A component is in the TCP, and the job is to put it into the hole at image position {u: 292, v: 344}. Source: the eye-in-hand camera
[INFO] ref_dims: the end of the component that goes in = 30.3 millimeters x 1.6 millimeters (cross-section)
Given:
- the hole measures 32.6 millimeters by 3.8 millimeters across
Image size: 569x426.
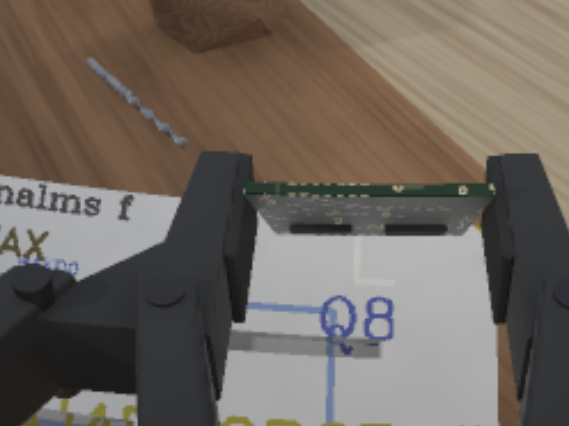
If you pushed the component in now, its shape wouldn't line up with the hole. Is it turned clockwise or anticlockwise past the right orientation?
It's turned anticlockwise past it.
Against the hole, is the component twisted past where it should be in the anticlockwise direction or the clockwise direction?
anticlockwise
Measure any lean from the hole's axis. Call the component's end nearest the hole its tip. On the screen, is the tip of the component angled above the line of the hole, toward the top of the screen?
Yes
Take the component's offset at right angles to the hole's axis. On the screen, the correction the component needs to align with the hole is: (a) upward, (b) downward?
(b) downward
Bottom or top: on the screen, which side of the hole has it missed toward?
top
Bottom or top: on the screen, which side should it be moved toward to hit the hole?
bottom
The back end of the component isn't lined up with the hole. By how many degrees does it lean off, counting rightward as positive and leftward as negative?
-5.6°
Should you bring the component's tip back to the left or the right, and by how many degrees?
The left, 5.6°
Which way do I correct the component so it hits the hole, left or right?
left
